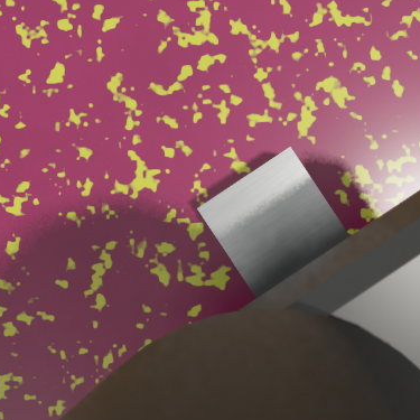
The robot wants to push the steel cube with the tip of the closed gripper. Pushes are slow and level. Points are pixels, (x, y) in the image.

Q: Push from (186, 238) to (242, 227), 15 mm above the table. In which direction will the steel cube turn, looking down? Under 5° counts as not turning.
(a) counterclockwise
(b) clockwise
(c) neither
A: c
